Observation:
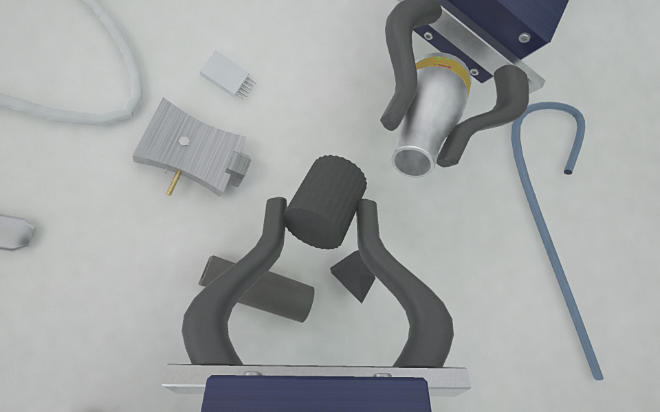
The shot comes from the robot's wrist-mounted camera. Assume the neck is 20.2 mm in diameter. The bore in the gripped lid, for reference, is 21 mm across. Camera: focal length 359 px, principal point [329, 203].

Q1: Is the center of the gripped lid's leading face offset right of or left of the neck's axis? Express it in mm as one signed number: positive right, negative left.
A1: -28

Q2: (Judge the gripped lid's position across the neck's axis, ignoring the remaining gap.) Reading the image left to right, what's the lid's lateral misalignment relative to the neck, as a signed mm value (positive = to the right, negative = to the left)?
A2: -28 mm

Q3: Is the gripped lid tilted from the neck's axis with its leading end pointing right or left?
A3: right

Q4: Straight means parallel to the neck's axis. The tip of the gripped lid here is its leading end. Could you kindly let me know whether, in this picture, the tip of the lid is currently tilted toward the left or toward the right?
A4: The tip is tilted toward the right.

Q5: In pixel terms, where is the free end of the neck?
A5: [412, 163]

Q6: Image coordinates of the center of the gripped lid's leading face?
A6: [339, 177]

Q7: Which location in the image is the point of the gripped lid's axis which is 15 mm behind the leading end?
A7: [326, 202]

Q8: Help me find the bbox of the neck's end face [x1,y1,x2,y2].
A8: [391, 147, 434, 177]

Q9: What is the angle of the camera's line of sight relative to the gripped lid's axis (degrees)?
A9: 51

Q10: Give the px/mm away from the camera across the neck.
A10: 1.6

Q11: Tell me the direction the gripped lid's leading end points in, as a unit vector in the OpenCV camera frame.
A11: [0.37, -0.73, 0.57]

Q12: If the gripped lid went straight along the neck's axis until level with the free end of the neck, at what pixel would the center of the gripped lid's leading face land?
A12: [352, 147]
